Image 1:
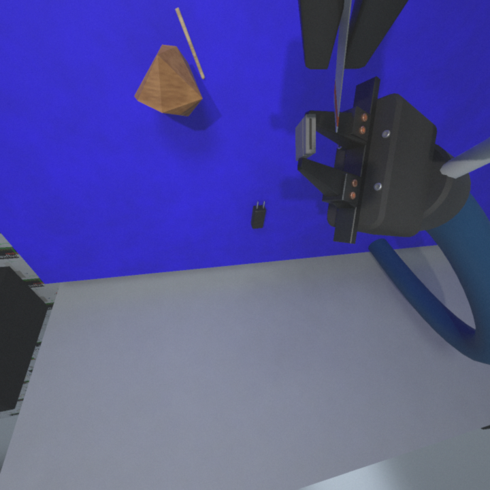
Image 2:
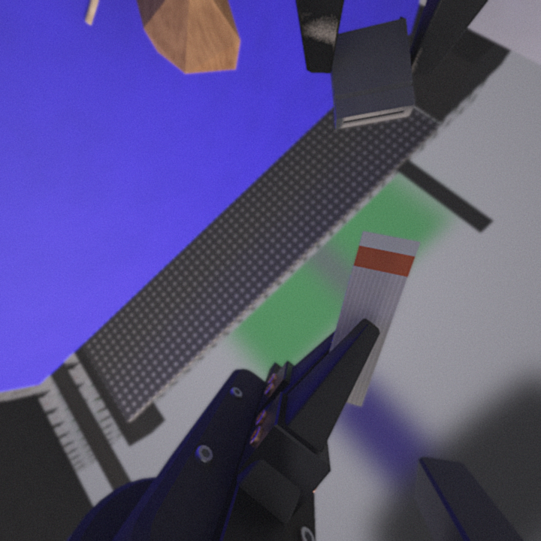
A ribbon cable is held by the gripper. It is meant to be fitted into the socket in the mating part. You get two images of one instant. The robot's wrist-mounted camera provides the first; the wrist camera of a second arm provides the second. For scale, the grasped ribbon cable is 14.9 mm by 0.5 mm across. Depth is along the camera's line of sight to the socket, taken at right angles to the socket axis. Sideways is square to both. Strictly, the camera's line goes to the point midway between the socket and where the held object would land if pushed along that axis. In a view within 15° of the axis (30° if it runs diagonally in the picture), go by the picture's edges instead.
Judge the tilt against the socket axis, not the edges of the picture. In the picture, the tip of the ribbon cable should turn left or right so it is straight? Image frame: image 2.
left
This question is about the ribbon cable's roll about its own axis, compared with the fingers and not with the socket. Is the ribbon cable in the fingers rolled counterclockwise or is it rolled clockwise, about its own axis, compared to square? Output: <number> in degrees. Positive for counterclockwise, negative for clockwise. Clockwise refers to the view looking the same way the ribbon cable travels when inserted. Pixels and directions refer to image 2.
1
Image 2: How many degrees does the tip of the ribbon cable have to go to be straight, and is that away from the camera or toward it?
15°, away from the camera
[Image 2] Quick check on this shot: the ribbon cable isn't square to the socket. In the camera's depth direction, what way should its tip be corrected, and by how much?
Away from the camera, 15°
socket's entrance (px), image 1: (310, 133)
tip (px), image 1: (335, 115)
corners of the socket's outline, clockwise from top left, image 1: (309, 118), (311, 118), (311, 149), (309, 149)
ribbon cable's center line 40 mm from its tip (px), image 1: (344, 14)
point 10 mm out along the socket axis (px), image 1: (316, 128)
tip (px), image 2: (391, 236)
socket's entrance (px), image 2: (373, 117)
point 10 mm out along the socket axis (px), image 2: (376, 154)
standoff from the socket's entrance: 33 mm
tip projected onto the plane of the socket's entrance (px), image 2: (379, 116)
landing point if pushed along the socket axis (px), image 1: (310, 137)
